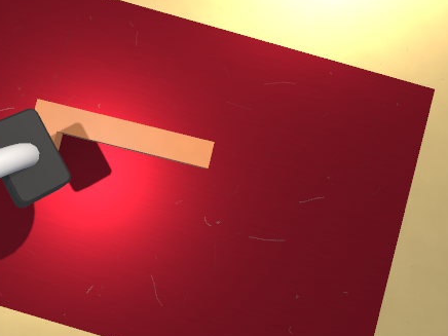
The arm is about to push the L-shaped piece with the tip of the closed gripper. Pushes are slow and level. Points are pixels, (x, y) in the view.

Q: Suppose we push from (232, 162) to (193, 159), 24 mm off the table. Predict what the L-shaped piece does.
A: It slides along with almost no turn.
